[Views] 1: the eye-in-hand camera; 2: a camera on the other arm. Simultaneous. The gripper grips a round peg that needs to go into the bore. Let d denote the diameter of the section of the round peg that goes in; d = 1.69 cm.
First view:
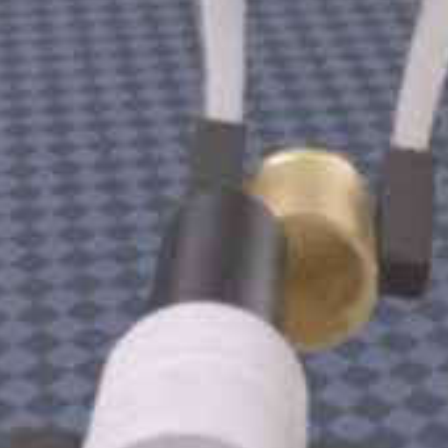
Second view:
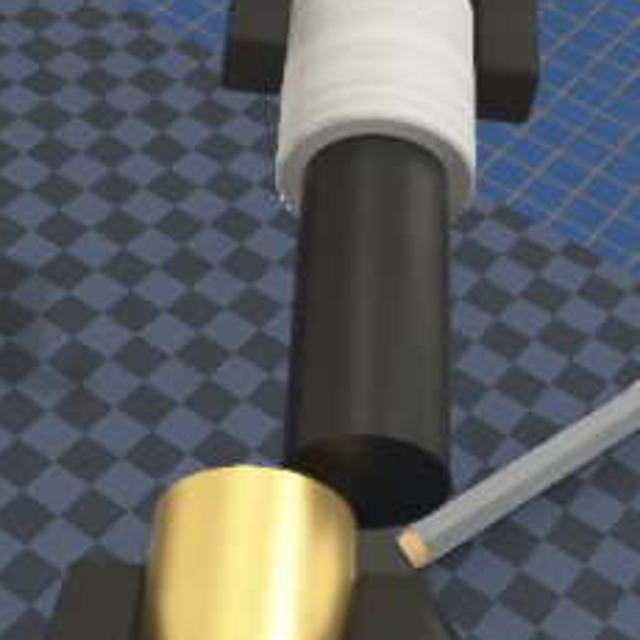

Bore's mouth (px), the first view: (301, 284)
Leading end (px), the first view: (224, 250)
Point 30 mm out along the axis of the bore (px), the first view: (297, 393)
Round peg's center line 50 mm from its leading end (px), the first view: (197, 445)
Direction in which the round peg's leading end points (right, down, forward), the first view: [0.04, -0.23, 0.97]
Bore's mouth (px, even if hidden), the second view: (254, 523)
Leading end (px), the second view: (365, 483)
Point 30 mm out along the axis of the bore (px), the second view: (273, 286)
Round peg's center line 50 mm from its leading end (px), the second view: (377, 116)
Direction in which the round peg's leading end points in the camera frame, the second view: [-0.05, 0.70, -0.71]
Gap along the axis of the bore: 2.4 mm
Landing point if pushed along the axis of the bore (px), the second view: (365, 505)
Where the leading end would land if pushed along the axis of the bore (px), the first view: (225, 243)

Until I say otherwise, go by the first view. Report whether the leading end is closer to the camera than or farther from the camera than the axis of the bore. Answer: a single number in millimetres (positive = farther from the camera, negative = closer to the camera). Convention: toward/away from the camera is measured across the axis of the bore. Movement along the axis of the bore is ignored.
-4.9

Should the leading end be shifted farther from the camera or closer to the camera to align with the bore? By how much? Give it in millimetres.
Farther, 4.9 mm

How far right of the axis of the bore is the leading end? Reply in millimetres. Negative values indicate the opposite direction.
-10.6

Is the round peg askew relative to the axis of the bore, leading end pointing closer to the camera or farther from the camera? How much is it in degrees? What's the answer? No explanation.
0°

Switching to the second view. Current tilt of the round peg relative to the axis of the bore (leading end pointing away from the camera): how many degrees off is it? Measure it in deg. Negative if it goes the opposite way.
0
